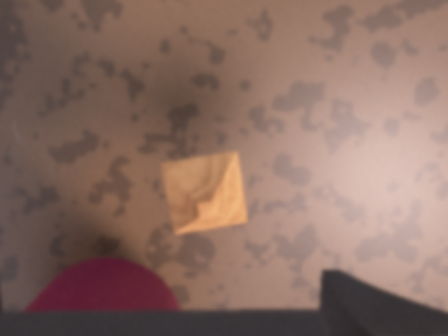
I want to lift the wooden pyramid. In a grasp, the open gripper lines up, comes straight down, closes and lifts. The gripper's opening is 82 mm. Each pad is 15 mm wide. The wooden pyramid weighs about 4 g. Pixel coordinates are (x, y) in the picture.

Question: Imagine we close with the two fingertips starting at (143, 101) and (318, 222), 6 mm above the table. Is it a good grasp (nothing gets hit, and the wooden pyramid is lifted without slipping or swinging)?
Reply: No.
